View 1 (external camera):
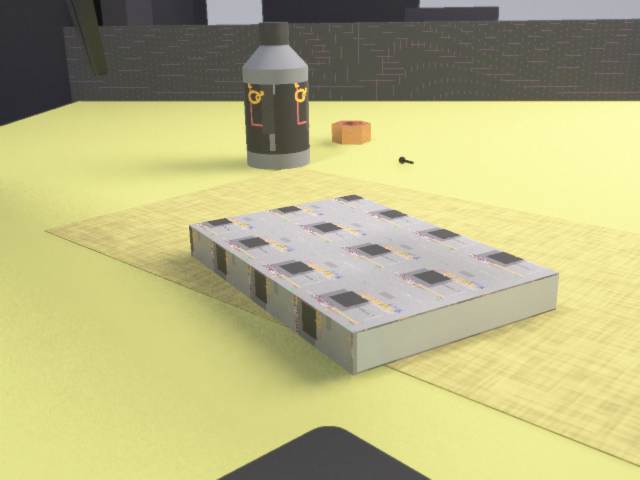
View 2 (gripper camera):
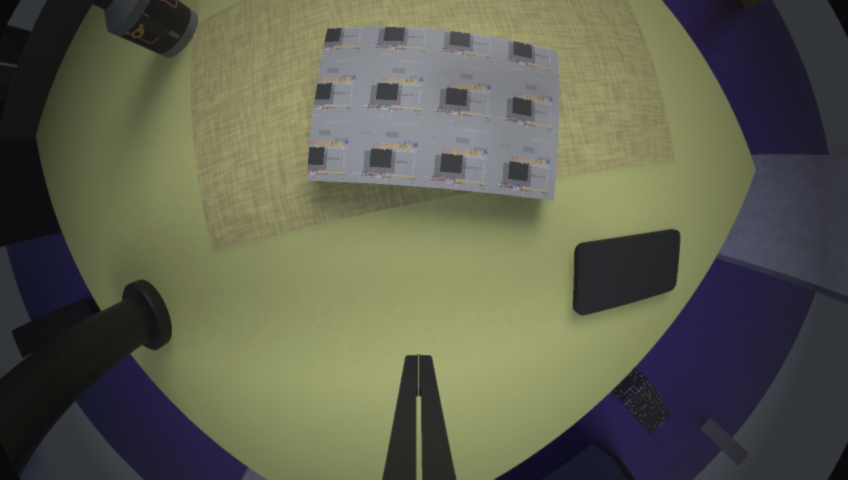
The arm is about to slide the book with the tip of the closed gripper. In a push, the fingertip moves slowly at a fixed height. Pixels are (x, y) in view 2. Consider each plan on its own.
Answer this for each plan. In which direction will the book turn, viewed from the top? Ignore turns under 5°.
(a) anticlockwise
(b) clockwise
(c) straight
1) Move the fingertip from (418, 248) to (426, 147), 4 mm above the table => c
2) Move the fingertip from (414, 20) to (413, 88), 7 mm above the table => a
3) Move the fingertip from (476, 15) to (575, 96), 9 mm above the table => b
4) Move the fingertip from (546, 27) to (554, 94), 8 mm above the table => b
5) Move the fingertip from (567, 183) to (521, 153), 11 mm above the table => c
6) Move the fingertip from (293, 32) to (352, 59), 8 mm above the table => c
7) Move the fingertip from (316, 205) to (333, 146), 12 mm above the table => b
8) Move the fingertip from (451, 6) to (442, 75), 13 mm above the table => c
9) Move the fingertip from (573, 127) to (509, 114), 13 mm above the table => c
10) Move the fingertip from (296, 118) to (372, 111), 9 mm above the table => c
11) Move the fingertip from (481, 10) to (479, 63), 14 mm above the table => b
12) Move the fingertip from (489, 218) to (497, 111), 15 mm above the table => a
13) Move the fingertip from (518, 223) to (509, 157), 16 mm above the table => a
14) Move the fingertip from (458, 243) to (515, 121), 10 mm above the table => a
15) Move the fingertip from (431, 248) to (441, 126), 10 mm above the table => c
